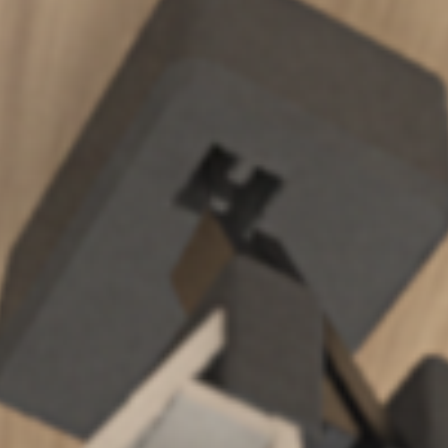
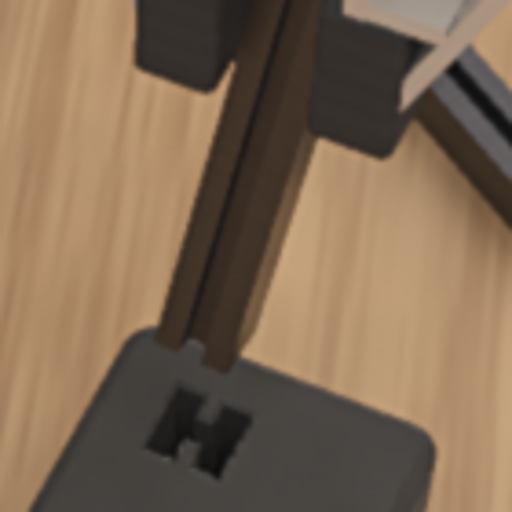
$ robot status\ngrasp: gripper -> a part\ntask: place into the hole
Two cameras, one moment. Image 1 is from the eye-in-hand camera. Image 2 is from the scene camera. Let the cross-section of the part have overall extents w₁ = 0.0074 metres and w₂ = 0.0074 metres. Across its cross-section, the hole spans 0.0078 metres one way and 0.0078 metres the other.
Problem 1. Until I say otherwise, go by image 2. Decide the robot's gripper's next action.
Swing the part's rear end 10° left and 16° closer to the camera, pivoting on its leading end. Move the part 1.5 mm closer to the camera. Then guide it straight in.
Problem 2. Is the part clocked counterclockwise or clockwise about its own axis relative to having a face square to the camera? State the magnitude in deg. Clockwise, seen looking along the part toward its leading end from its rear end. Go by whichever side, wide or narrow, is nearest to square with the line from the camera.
Clockwise, 12°
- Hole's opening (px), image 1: [228, 193]
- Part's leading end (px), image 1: [223, 257]
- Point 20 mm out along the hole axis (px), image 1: [218, 316]
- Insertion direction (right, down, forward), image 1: [0.04, -0.62, 0.78]
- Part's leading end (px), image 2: [203, 339]
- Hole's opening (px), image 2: [198, 429]
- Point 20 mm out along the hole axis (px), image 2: [207, 309]
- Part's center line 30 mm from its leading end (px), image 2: [285, 75]
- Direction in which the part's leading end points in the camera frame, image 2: [-0.18, 0.75, 0.64]
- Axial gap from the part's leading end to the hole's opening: 13.1 mm
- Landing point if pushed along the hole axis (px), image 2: [198, 416]
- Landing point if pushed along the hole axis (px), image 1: [229, 179]
